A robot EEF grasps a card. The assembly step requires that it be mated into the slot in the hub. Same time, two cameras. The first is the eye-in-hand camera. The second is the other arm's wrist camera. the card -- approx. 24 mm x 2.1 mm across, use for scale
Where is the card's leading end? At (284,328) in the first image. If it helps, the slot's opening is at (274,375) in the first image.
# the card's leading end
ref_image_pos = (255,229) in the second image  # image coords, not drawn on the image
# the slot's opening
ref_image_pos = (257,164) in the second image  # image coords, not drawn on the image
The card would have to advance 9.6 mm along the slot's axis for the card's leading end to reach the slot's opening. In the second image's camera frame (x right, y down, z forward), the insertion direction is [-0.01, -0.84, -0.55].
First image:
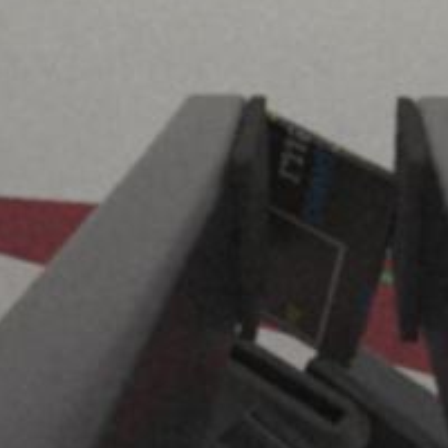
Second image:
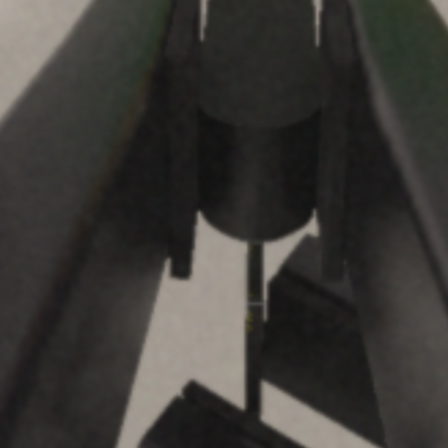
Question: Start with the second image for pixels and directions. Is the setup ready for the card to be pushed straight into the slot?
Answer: Yes. It's lined up and straight, so push it straight in.

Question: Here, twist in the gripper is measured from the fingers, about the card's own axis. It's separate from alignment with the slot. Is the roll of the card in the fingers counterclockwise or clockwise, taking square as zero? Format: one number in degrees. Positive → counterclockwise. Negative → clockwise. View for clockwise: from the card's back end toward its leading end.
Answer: -32.8
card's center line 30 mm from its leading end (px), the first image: (324,155)
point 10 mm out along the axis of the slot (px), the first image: (285,326)
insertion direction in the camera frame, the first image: [-0.19, 0.81, 0.55]
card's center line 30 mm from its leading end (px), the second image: (253,405)
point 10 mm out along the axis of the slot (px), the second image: (255,232)
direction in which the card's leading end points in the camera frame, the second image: [-0.01, -0.84, -0.55]
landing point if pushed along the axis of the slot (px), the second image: (257,164)
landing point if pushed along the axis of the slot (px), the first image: (274,374)

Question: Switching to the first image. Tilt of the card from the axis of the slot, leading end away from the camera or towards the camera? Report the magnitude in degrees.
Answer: away, 0.1°

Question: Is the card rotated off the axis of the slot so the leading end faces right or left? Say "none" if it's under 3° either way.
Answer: none
